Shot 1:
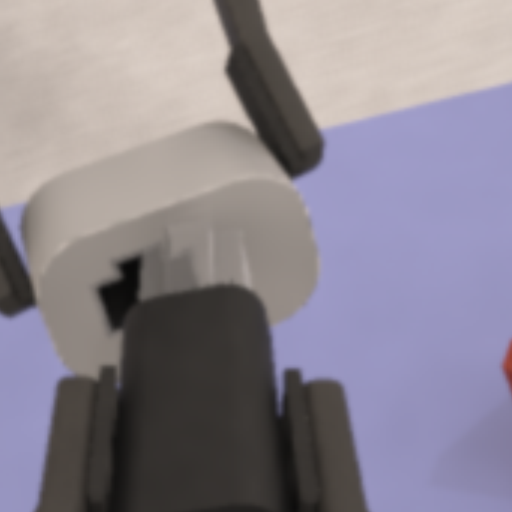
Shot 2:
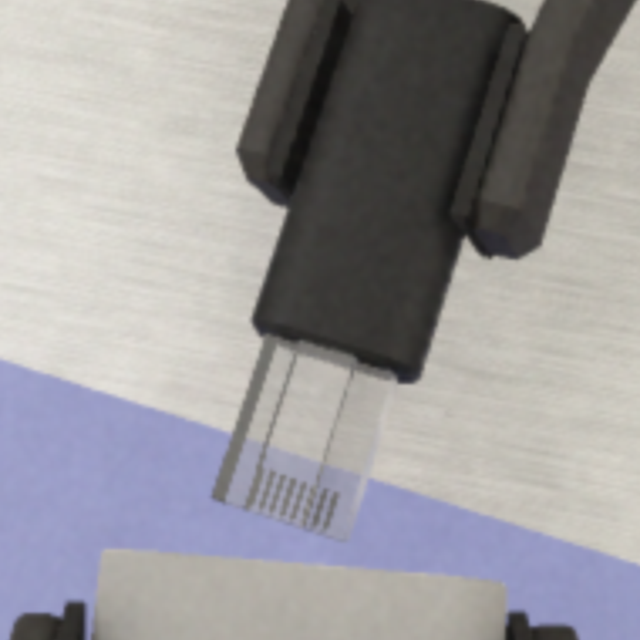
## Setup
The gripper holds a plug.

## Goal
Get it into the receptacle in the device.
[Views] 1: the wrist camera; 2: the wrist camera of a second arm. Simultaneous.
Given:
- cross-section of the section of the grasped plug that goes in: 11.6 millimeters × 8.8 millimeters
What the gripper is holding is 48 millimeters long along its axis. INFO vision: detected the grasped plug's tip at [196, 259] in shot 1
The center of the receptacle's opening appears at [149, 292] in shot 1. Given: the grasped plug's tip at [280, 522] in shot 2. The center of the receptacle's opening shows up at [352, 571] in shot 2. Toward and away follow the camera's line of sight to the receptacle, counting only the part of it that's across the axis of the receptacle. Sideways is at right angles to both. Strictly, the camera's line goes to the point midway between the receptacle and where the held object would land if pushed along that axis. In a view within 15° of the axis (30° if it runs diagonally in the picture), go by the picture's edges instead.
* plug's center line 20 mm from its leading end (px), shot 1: [198, 360]
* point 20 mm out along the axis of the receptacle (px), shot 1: [189, 388]
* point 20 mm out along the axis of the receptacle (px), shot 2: [368, 348]
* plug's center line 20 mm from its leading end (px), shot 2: [351, 303]
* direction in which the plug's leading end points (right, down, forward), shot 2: [-0.31, 0.93, -0.19]
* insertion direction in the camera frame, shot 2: [-0.08, 0.96, -0.25]
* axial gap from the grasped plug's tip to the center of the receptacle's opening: 3 mm
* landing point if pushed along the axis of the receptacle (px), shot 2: [276, 563]
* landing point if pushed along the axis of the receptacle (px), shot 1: [189, 245]
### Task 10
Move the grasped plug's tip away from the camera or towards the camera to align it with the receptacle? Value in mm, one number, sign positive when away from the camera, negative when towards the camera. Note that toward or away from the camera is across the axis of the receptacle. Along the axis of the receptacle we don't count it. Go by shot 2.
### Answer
4
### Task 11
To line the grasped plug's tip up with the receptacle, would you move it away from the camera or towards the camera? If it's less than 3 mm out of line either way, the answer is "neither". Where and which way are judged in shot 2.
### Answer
away
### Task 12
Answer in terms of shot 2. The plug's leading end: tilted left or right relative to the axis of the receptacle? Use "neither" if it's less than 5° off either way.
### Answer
left
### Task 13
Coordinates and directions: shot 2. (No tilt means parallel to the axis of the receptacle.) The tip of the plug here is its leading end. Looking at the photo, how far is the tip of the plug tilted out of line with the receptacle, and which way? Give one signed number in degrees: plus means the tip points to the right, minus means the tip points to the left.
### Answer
-13°
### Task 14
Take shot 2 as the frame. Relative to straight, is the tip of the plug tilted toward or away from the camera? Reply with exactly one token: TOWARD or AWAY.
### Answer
AWAY
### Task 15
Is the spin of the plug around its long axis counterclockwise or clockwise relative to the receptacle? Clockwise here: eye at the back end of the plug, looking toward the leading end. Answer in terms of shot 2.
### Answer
clockwise
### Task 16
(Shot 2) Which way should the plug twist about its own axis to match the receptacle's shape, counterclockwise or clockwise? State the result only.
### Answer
counterclockwise
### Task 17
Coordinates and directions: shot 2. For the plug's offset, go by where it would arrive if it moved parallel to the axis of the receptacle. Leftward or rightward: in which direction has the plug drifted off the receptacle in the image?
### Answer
Leftward
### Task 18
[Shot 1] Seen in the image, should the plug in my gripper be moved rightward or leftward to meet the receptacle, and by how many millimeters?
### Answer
Leftward, 7 mm
